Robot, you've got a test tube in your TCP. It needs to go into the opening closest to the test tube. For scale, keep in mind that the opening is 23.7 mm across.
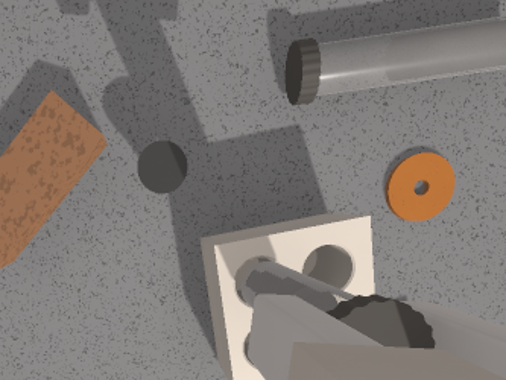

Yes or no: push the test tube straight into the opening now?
Yes. It's lined up and straight, so push it straight in.

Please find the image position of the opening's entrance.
(260, 282)

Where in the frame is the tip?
(265, 285)

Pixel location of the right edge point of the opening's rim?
(285, 282)

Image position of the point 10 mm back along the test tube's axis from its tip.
(271, 289)

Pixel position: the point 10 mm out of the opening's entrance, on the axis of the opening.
(265, 285)

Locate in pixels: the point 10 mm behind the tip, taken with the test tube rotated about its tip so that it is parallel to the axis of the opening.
(271, 289)
